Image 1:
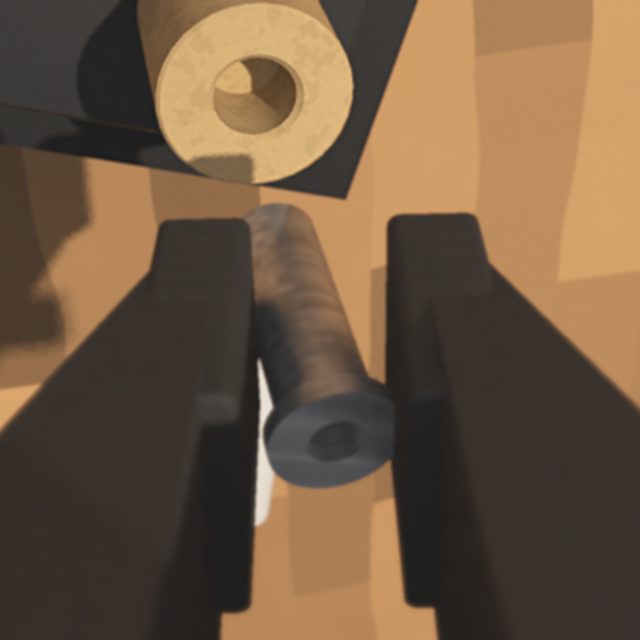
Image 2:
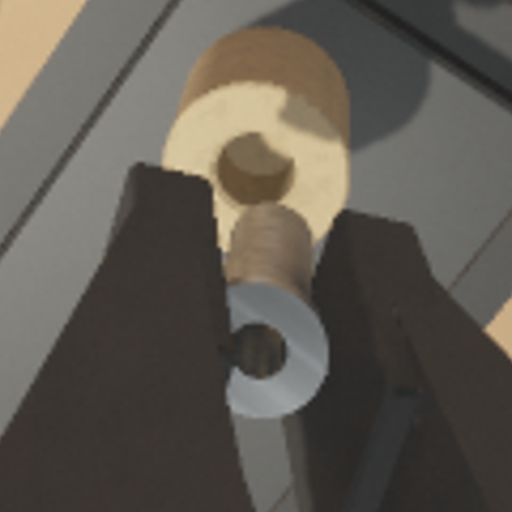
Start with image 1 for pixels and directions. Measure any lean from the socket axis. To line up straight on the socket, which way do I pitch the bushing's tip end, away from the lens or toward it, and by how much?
Away from the lens, 5°
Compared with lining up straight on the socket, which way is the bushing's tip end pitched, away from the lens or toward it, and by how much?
Toward the lens, 5°
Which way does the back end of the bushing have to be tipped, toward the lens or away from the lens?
Toward the lens
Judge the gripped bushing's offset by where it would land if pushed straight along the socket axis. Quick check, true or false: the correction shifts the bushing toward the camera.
True
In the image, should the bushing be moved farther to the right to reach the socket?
Yes
